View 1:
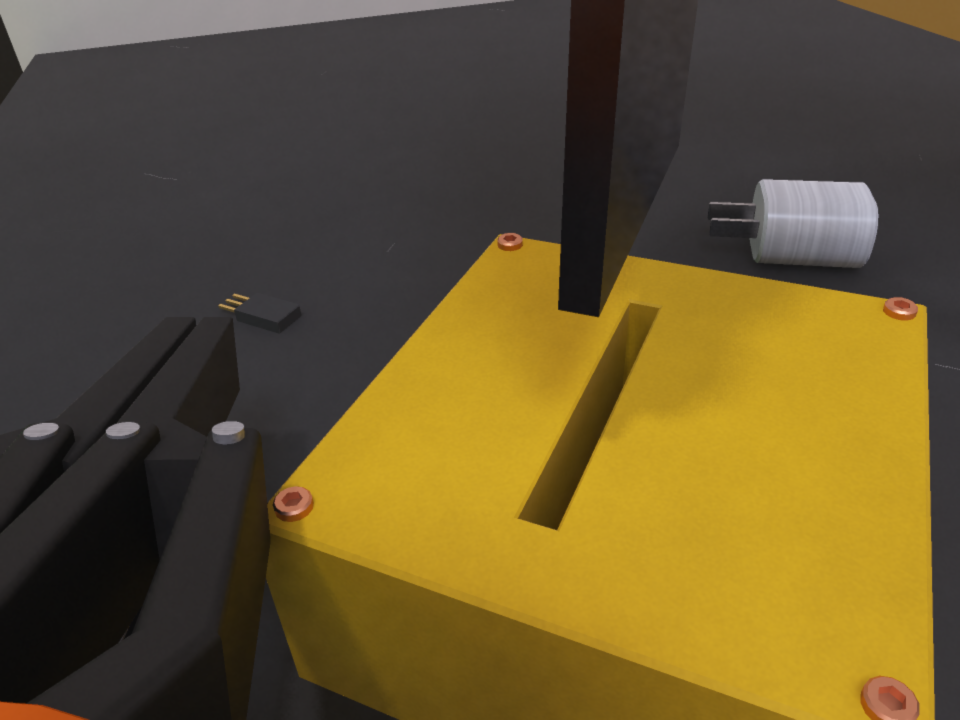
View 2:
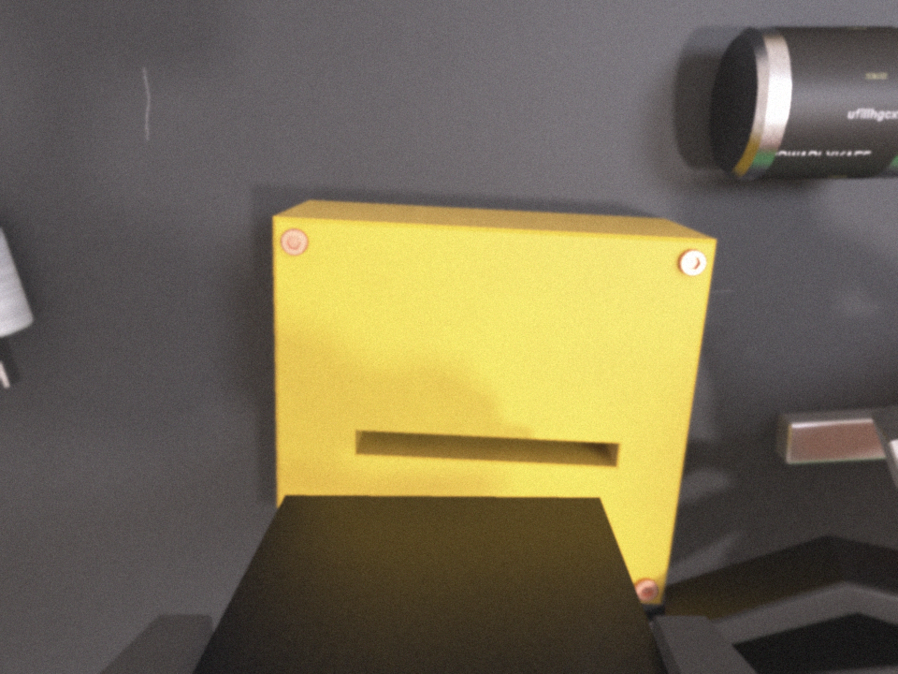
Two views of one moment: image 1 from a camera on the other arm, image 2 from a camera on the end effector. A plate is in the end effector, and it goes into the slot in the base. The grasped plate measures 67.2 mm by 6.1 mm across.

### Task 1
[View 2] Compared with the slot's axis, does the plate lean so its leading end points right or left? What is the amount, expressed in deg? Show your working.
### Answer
Leading end at [442, 508]
30 mm back along its center line: [437, 589]
If it were straight, that would be at [439, 591]
The difference has a component of 1.9 px left
At about 5.7 px/mm, that's 1.9 / 5.7 = 0.3 mm
Its tail end leans asin(0.3 / 30) = 1° that way, so its leading end points right
=> right, 1 degree
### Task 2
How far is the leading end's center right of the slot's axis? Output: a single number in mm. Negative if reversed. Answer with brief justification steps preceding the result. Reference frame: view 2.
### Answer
Leading end at [442, 508], slot at [486, 449]
Gap along the axis ≈ 32.6 mm
Pushed straight in, it lands at [444, 446]
Its miss has a component of 42.3 px left
Scale that way ≈ 3.89 px/mm
Offset = 42.3 / 3.89 = 10.9 mm
=> -10.9
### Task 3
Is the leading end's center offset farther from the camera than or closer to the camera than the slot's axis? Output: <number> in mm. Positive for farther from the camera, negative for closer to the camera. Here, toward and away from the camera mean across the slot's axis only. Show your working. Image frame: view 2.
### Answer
View 2: leading end at [442, 508], slot at [486, 449]
View 1: leading end at [628, 214], slot at [599, 394]
Let g be the gap along the axis, d the offset away from view 2's camera, and s the offset to the right in view 2
s ≈ -10.9 mm
In view 2 it looks 11.6 mm out along the axis: 0.41 g + 0.91 d + 0.06 s = 11.6
In view 1 it looks 31.8 mm out along the axis: 0.77 g + 0.11 d - 0.63 s = 31.8
Solving: g = 32.6 mm, d = -1.2 mm
=> -1.2
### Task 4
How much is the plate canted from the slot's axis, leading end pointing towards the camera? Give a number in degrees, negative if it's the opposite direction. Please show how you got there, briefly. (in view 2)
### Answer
If it were straight, the plate would be seen about 28° from end-on
It's seen about 28° from end-on
Its tail end leans 28 - 28 = 0°
=> 0
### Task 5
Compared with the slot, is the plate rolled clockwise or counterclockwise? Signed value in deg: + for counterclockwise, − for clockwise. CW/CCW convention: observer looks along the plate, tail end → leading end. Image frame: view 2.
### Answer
3
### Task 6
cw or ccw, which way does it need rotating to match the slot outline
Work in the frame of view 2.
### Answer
cw
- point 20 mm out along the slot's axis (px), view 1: [605, 306]
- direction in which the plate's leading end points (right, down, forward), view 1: [0.02, 0.80, 0.60]
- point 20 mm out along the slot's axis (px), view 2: [490, 485]
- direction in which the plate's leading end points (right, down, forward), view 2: [0.02, -0.26, 0.97]
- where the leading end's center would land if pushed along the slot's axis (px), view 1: [617, 362]
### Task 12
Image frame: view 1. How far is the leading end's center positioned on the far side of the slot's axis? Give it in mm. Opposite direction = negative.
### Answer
10.5
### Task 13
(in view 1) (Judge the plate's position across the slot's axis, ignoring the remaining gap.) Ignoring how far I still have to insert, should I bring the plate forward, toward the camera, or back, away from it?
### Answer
I should bring it forward.
